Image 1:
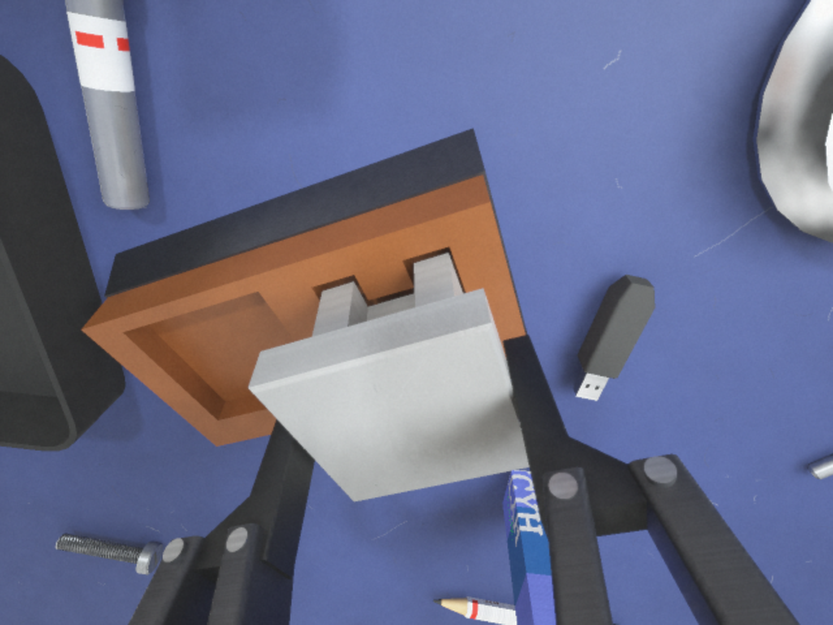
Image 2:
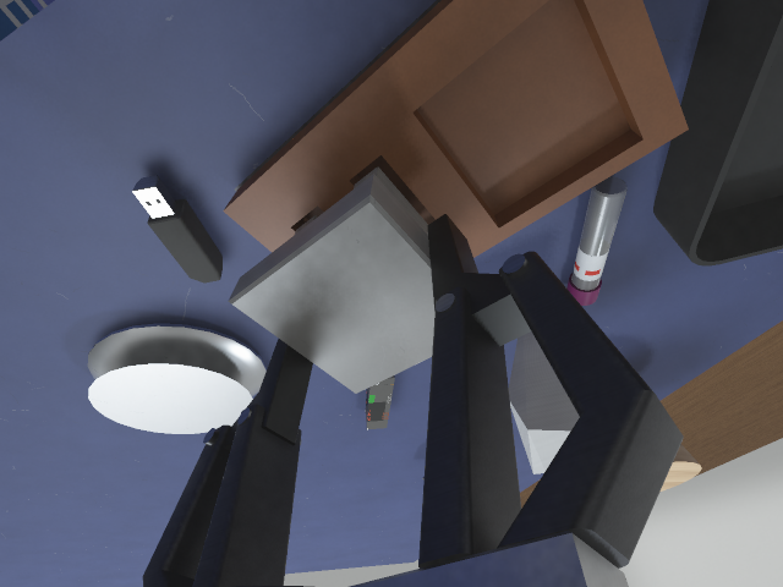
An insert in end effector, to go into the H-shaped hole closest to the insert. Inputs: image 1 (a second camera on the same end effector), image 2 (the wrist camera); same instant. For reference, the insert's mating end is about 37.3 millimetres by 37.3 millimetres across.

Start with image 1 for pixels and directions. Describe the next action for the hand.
It's lined up and straight, so guide it straight in.
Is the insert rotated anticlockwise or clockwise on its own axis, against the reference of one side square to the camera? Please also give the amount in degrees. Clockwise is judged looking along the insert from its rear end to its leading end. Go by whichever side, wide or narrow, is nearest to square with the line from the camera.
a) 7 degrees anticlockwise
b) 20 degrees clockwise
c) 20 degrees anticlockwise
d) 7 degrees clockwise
c
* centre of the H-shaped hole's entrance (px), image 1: x=403, y=320
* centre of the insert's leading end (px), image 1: x=406, y=320
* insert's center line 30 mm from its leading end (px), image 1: x=407, y=400
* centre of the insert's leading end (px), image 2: x=372, y=238
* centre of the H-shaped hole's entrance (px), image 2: x=374, y=235
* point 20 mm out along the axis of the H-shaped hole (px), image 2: x=370, y=270
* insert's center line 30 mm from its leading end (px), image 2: x=364, y=294
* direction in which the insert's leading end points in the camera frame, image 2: [0.03, -0.65, 0.76]
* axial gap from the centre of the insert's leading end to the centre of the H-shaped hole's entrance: 0.6 mm
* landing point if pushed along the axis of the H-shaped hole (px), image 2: x=372, y=237
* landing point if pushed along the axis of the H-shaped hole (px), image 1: x=406, y=319
